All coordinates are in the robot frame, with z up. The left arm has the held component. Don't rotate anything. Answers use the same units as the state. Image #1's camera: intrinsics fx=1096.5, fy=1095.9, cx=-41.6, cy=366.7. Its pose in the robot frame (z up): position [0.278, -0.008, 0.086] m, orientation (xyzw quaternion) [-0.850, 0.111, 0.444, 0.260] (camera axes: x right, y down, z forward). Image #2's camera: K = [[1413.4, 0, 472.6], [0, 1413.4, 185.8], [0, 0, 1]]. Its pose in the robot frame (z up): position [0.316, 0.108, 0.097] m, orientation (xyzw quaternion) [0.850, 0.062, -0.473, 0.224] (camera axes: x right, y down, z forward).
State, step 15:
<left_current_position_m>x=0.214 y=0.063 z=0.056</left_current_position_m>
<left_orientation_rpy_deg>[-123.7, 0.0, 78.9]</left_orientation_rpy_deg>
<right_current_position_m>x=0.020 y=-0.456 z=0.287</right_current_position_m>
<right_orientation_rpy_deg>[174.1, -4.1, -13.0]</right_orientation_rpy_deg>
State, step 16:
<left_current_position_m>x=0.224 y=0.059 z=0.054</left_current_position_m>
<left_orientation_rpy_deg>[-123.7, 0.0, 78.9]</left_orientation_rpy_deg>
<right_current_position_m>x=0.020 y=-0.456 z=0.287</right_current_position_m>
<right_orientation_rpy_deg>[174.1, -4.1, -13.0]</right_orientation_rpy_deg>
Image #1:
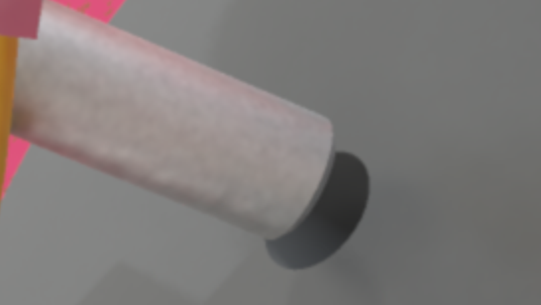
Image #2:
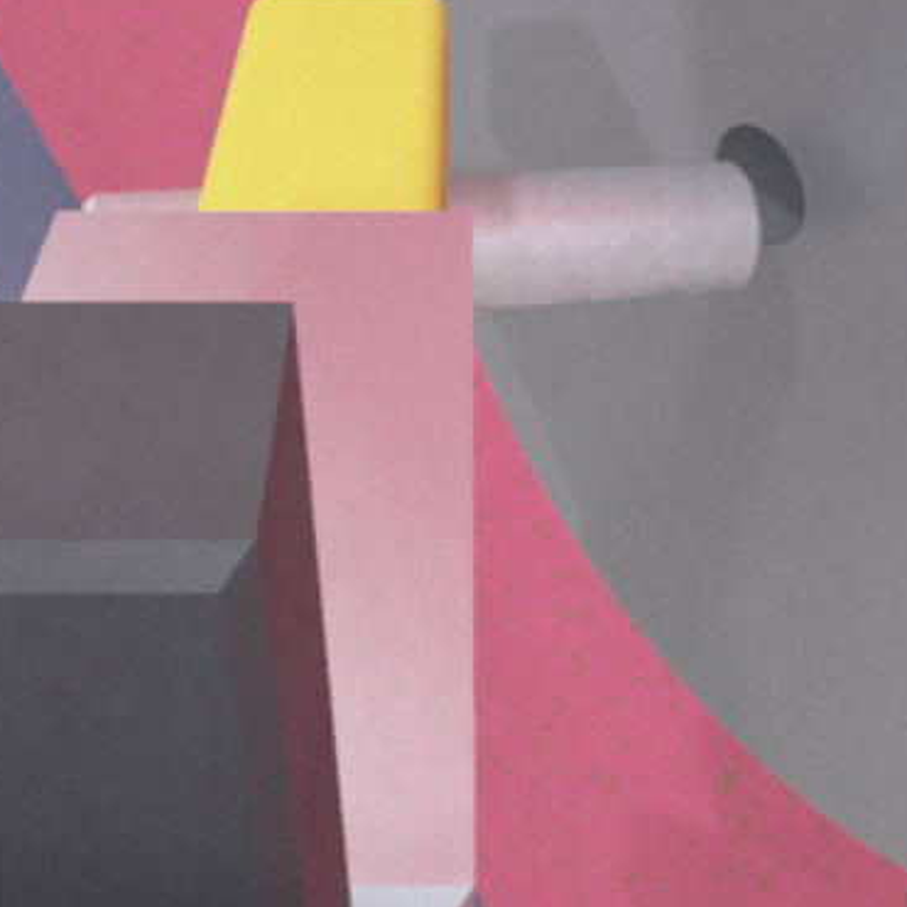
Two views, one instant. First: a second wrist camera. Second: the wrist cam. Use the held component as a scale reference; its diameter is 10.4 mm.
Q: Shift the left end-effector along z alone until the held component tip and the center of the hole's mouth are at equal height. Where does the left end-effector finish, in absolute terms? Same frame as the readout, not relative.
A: x=0.224 y=0.059 z=0.049

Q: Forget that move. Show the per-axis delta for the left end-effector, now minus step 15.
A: x=0.010 y=-0.004 z=-0.002

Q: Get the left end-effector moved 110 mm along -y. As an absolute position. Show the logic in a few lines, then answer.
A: Now at x=0.224 y=0.059 z=0.054
Move by x=0.000 y=-0.110 z=0.000
x: 0.224 + 0.000 = 0.224
y: 0.059 - 0.110 = -0.051
z: 0.054 + 0.000 = 0.054
=> x=0.224 y=-0.051 z=0.054
